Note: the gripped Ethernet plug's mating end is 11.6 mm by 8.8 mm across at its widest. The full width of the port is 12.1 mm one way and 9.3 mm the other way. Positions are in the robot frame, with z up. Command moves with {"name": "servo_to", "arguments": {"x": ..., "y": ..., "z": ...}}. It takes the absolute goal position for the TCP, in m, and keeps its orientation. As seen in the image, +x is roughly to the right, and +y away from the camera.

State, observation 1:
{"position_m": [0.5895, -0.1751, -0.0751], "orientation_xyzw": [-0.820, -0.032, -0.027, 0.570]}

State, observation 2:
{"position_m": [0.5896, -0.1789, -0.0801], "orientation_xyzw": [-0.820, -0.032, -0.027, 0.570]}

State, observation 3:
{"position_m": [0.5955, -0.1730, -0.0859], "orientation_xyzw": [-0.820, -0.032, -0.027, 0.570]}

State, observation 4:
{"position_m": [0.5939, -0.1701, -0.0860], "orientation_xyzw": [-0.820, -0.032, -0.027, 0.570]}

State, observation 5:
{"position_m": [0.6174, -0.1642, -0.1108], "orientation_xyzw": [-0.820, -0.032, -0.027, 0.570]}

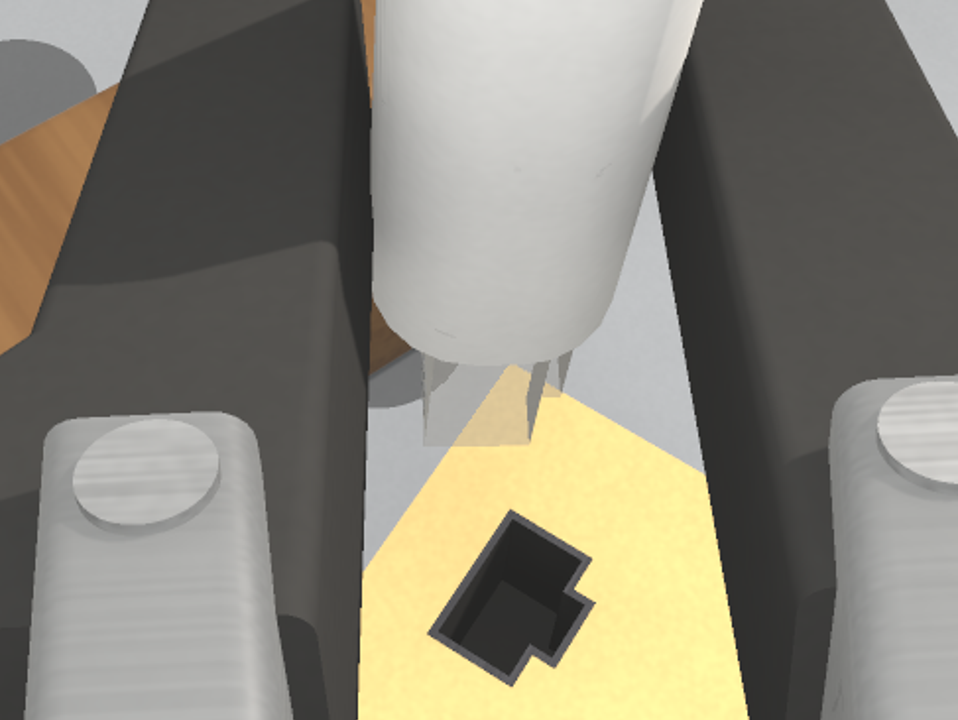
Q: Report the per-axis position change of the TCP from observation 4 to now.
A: [0.0235, 0.0059, -0.0248]
